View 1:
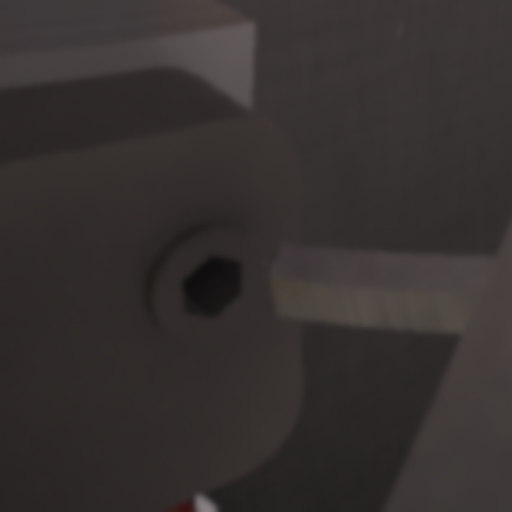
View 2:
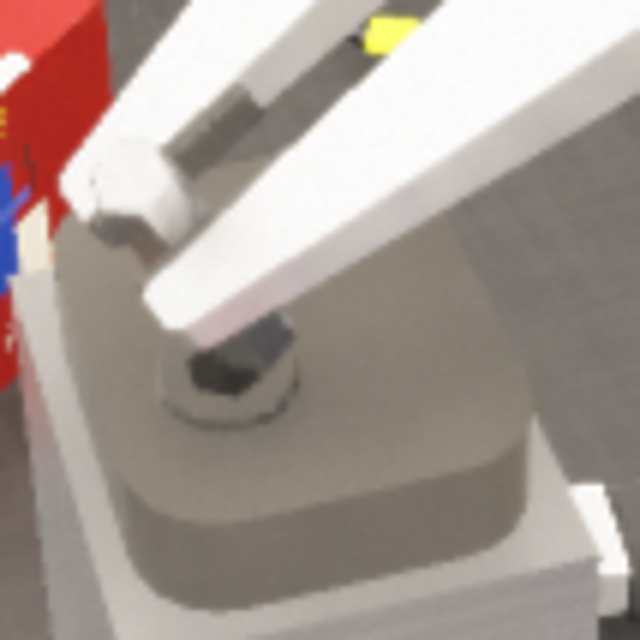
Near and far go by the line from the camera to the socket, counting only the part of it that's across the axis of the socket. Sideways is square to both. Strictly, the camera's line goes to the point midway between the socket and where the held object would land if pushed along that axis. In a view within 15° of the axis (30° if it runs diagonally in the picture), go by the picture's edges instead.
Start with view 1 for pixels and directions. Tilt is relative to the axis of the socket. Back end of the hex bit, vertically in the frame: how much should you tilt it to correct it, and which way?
27°, down
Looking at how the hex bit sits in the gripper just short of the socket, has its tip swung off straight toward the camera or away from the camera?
Its tip has swung 2° toward the camera.
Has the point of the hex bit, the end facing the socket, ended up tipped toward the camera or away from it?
Toward the camera
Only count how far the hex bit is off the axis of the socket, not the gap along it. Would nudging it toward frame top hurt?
Yes
